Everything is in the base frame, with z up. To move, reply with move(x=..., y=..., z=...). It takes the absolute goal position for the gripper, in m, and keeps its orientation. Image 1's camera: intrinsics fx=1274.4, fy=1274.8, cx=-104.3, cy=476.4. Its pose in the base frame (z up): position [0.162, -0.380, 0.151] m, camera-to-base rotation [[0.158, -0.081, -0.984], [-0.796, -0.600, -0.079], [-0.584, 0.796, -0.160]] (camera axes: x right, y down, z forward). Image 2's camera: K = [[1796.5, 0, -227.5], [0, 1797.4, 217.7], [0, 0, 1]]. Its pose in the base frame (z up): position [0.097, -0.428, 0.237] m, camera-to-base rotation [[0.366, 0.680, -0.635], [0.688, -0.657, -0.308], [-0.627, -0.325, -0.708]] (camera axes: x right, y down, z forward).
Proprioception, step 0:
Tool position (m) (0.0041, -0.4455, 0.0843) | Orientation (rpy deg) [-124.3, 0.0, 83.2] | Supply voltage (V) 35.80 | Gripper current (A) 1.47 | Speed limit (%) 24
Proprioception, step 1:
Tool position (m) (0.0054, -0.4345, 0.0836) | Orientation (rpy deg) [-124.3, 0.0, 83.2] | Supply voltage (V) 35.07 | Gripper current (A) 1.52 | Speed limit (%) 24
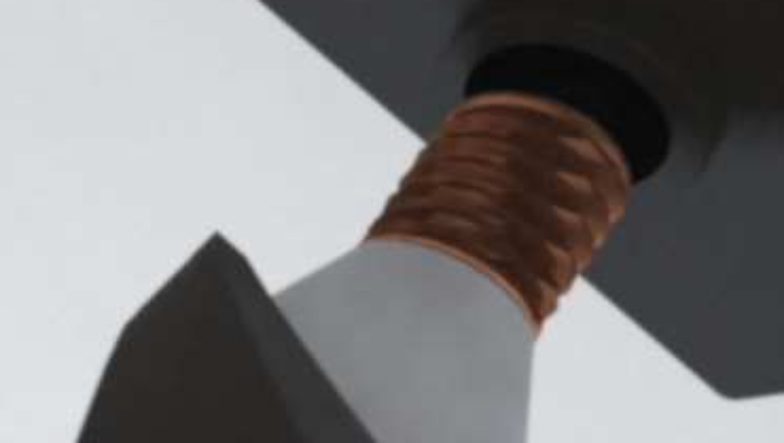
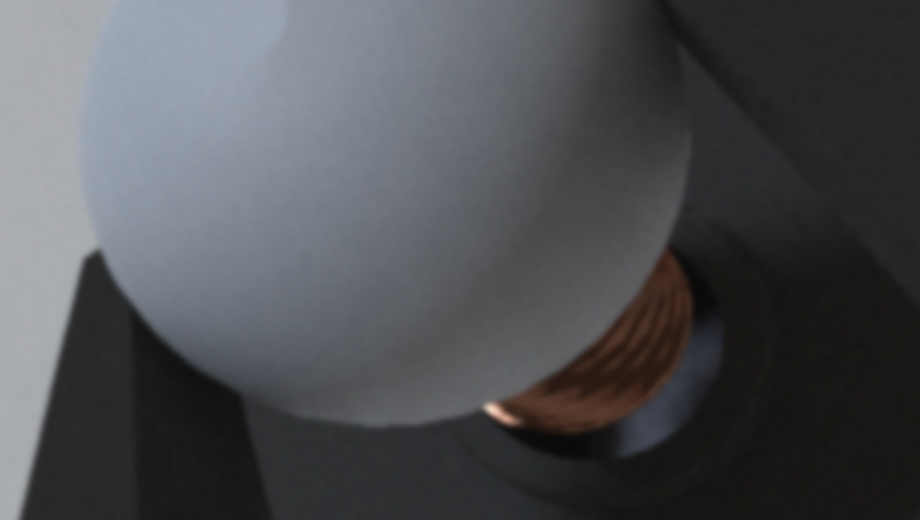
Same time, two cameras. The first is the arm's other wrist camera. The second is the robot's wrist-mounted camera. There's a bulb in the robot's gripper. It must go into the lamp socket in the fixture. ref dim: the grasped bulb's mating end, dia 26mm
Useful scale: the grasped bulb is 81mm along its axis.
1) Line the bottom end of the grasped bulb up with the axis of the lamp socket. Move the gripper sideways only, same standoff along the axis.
move(x=0.0059, y=-0.4346, z=0.0836)
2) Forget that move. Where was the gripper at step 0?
(0.0041, -0.4455, 0.0843)
